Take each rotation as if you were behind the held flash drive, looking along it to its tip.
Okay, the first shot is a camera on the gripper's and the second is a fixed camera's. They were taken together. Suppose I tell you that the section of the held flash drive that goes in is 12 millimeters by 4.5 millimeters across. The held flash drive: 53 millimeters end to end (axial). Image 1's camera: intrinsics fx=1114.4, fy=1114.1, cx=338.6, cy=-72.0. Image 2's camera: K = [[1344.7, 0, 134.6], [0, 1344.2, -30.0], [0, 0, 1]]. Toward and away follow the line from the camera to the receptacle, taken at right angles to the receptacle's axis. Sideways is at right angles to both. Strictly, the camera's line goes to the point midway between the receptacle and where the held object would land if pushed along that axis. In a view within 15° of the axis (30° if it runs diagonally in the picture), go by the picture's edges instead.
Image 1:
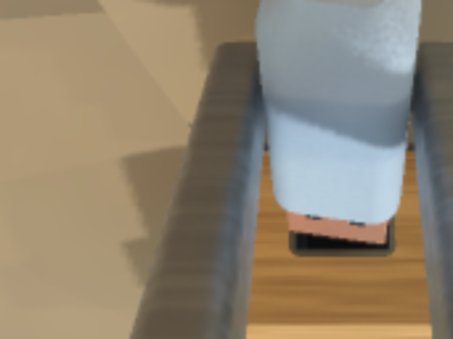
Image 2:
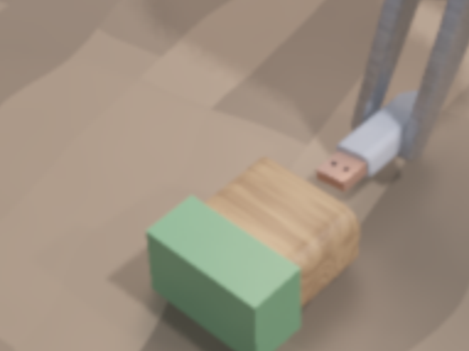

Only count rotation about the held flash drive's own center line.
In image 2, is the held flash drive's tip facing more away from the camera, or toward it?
Toward

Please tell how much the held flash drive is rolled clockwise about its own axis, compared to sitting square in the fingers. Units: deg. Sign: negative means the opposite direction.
9
